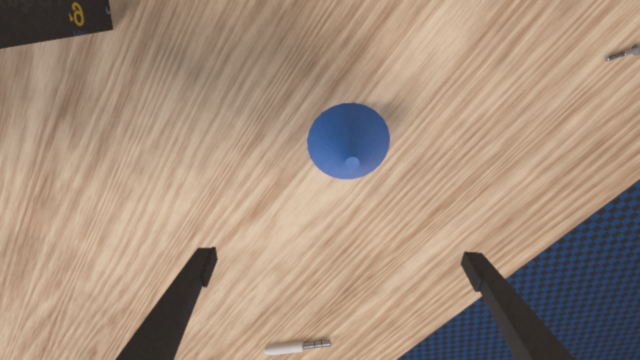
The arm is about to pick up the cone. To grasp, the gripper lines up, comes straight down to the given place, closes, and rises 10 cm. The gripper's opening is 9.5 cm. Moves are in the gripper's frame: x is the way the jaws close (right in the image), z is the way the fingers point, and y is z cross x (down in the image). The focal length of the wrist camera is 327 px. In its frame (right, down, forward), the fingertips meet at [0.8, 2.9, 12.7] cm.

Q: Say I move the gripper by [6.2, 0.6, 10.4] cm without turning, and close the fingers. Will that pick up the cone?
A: No.
